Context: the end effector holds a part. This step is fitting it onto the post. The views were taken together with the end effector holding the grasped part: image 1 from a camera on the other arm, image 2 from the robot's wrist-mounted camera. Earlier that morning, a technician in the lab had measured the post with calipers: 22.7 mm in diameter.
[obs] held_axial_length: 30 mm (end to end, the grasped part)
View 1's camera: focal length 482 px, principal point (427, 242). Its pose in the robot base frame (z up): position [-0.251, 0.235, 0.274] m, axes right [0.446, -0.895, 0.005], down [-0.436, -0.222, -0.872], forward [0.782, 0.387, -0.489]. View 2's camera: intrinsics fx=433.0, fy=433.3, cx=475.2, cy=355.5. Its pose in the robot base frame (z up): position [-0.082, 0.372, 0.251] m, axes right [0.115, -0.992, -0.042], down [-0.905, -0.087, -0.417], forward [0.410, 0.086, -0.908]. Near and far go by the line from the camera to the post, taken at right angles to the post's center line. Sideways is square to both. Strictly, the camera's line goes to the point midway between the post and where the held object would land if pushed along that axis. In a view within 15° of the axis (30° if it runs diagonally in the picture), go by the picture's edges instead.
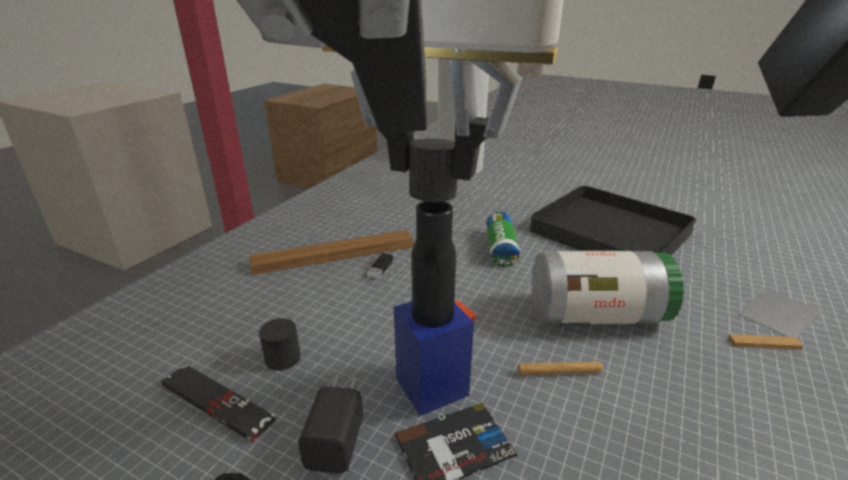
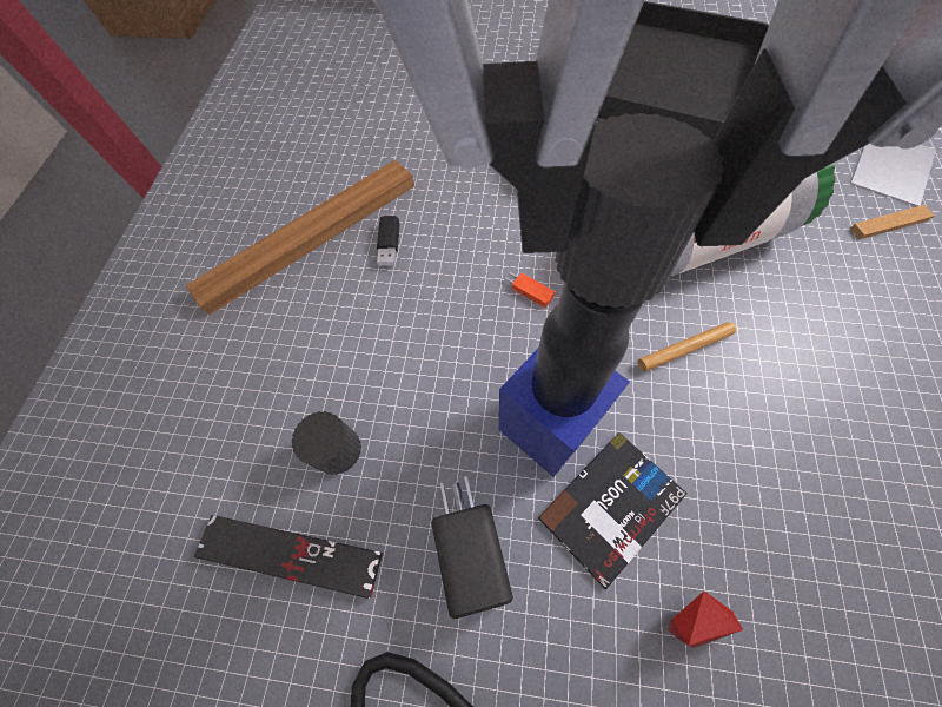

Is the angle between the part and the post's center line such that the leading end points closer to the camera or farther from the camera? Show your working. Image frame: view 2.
Leading end at (611, 262)
30 mm back along its center line: (646, 158)
If it were straight, that would be at (649, 166)
The difference has a component of 8.4 px farther from the camera
At about 3.74 px/mm, that's 8.4 / 3.74 = 2.2 mm
Its upper end leans asin(2.2 / 30) = 4° that way, so its leading end points closer to the camera
=> closer
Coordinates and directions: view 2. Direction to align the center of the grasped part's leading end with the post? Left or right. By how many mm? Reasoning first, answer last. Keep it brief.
Leading end at (611, 262), post at (607, 279)
Gap along the axis ≈ 8.4 mm
Pushed straight on, it lands at (604, 281)
Its miss has a component of 2.7 px left
Scale that way ≈ 3.75 px/mm
Offset = 2.7 / 3.75 = 0.7 mm
=> 0.7 mm right
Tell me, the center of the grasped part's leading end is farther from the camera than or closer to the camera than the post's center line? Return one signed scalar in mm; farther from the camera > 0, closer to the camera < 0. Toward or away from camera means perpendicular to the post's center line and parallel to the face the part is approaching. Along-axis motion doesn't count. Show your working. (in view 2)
View 2: leading end at (611, 262), post at (607, 279)
View 1: leading end at (432, 194), post at (434, 206)
Let g be the gap along the axis, d the offset away from view 2's camera, and s the offset to the right in view 2
s ≈ -0.7 mm
In view 2 it looks 4.3 mm out along the axis: 0.6 g + 0.8 d = 4.3
In view 1 it looks 7.5 mm out along the axis: 0.91 g + 0.31 d - 0.29 s = 7.5
Solving: g = 8.3 mm, d = -0.9 mm
=> -0.9
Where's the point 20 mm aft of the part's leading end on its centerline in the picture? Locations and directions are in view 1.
(433, 161)
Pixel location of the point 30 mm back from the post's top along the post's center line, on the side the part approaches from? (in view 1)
(435, 159)
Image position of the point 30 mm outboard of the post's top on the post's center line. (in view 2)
(641, 197)
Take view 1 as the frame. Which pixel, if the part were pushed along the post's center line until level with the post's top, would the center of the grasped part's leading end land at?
(432, 206)
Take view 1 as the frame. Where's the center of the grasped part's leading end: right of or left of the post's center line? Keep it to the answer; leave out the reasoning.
left
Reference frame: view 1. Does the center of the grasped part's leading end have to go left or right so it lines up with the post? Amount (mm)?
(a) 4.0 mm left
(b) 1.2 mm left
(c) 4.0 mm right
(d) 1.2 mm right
d
